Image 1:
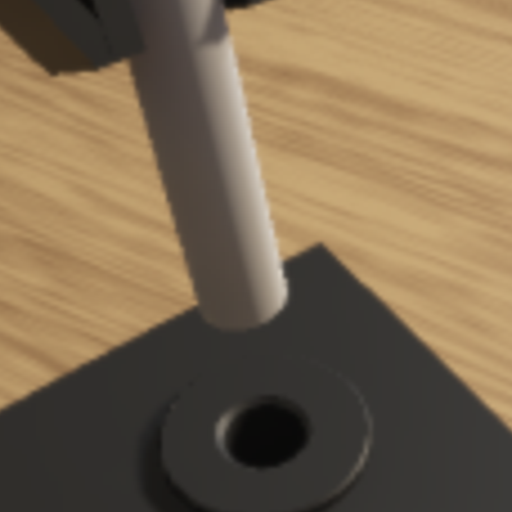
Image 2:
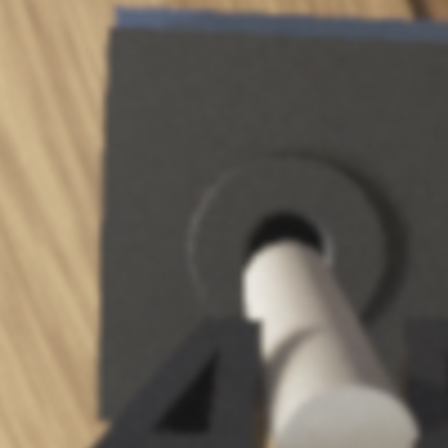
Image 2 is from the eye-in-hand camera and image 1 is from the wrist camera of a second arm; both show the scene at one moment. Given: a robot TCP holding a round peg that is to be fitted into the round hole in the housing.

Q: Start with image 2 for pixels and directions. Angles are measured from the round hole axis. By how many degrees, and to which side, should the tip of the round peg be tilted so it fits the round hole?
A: 4° to the right
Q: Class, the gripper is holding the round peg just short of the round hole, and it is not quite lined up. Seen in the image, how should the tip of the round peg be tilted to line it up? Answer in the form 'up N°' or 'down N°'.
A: down 2°
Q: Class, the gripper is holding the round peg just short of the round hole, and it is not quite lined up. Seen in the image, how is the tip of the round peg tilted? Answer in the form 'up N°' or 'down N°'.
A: up 2°
